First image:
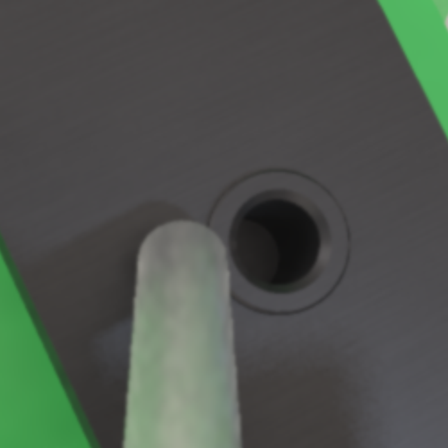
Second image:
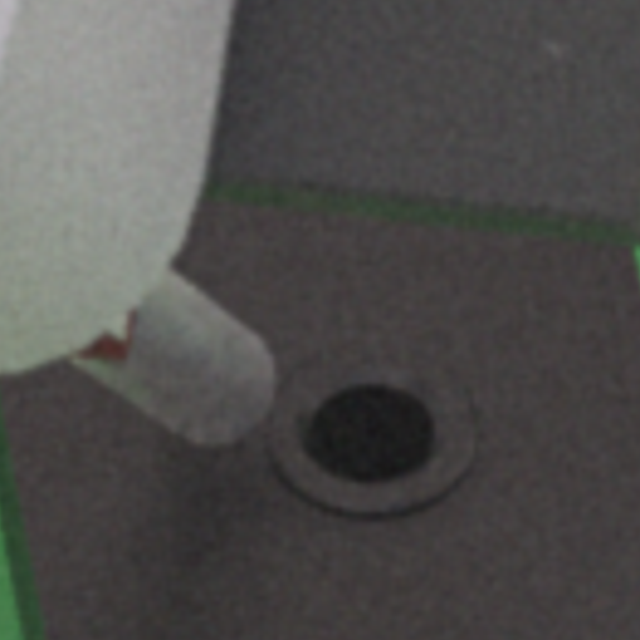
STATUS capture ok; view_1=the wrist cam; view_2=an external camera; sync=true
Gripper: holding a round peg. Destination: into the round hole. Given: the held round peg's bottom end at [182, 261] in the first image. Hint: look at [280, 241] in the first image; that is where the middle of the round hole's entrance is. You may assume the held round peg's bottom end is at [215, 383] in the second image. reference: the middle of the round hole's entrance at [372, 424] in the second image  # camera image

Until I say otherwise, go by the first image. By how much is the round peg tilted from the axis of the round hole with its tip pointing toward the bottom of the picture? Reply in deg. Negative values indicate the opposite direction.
-30
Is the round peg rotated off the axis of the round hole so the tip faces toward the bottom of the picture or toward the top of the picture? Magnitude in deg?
30° up
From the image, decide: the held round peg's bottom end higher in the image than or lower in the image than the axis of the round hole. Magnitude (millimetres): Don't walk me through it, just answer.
2.8 mm lower
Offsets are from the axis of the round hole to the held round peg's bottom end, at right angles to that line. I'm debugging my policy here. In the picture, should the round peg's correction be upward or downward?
Upward
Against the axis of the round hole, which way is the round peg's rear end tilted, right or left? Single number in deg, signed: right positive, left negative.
-7
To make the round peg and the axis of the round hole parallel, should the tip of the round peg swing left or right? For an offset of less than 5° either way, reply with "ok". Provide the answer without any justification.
Left
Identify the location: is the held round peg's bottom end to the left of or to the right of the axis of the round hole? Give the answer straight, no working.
Left
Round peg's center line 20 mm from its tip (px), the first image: [182, 352]
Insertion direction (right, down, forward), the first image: [-0.14, 0.17, 0.97]
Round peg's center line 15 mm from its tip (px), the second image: [161, 344]
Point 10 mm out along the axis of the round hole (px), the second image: [372, 342]
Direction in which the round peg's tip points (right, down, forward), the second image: [0.25, 0.15, 0.96]
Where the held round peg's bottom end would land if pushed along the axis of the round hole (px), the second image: [216, 419]
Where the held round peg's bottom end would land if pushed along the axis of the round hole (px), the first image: [177, 264]
